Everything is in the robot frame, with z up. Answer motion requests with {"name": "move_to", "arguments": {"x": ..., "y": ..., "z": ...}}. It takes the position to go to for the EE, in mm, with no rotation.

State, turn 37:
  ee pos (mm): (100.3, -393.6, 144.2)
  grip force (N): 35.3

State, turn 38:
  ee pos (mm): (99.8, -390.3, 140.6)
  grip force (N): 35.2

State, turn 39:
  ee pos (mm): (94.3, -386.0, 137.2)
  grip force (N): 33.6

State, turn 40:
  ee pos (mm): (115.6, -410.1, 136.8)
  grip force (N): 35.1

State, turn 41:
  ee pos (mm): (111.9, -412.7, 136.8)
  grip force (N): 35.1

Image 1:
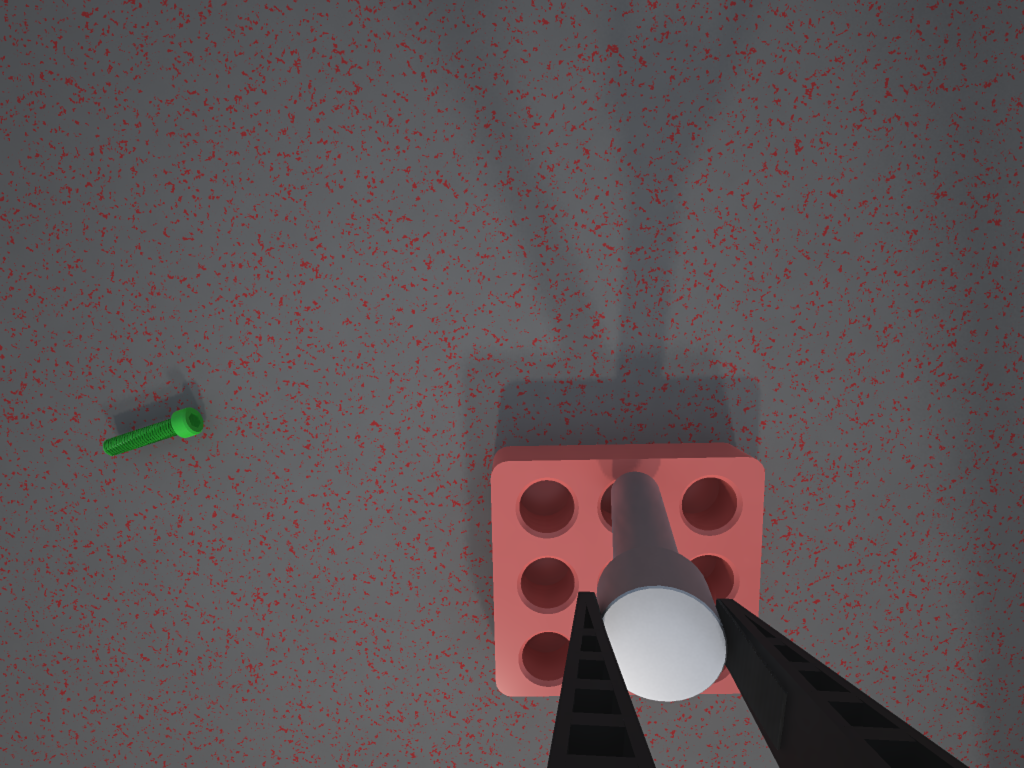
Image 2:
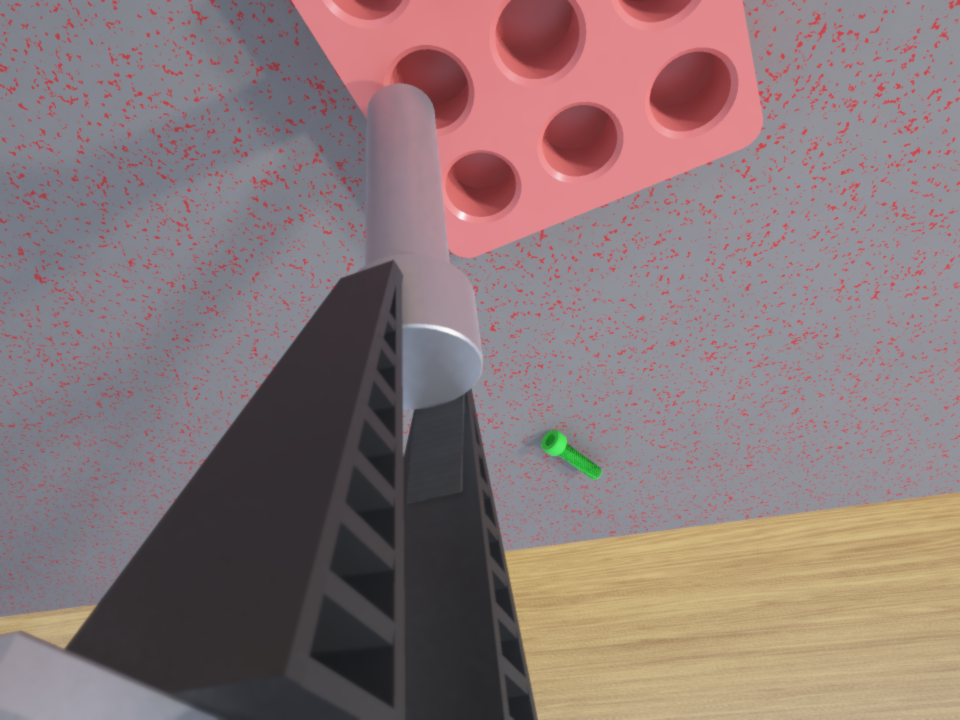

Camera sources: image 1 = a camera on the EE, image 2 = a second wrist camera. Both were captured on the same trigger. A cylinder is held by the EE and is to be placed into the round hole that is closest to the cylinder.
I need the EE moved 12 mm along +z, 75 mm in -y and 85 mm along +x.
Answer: {"name": "move_to", "arguments": {"x": 196.9, "y": -487.7, "z": 148.8}}
